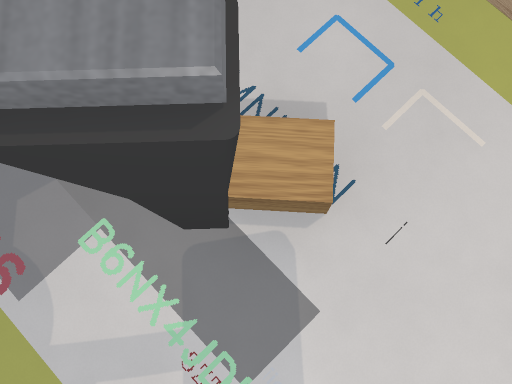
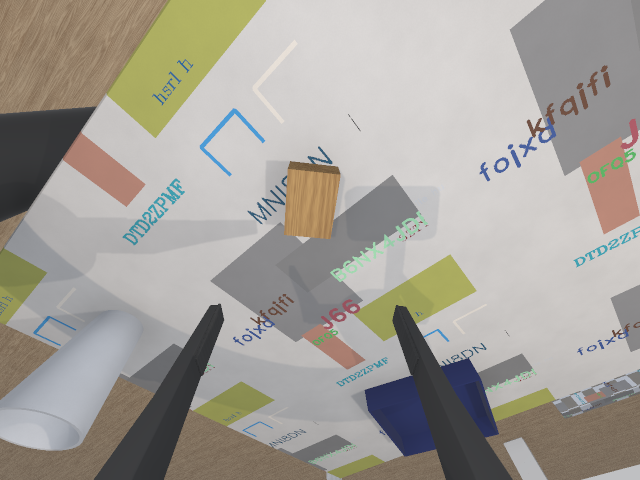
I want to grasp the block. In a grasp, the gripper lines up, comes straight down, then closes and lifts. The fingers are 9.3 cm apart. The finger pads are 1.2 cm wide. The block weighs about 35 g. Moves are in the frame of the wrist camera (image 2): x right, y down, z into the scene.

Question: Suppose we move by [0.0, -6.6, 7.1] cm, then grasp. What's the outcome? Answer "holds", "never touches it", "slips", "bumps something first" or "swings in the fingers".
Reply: never touches it

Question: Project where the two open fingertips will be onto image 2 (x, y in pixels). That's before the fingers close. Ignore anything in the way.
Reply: [255, 206] and [369, 208]

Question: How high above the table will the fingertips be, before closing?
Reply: 2.7 cm

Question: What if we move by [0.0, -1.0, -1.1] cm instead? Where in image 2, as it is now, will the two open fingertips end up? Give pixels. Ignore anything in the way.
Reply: [214, 297] and [399, 299]

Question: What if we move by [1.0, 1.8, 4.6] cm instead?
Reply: [260, 319] and [389, 319]

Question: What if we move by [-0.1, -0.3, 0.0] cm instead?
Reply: [220, 306] and [391, 307]

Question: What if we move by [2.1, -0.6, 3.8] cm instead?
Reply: [273, 287] and [407, 288]
